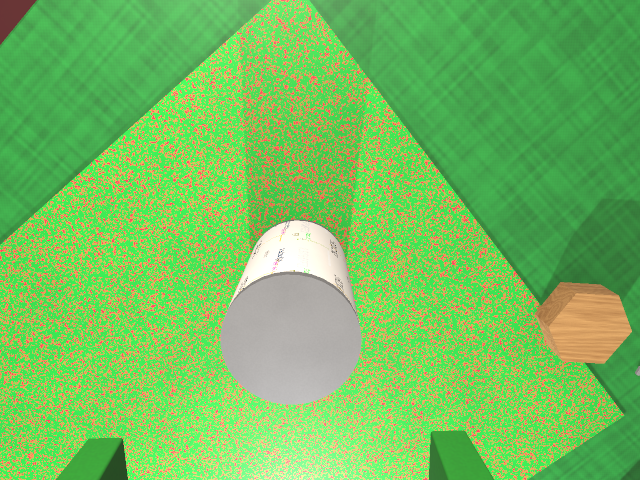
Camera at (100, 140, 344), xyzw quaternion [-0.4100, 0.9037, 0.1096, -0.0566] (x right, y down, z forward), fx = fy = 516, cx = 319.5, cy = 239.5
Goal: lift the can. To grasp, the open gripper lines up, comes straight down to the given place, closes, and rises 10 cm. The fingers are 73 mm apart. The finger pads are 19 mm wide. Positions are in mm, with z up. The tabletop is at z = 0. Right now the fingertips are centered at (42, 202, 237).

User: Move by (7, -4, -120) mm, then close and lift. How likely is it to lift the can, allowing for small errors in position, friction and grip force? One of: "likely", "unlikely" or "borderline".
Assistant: unlikely
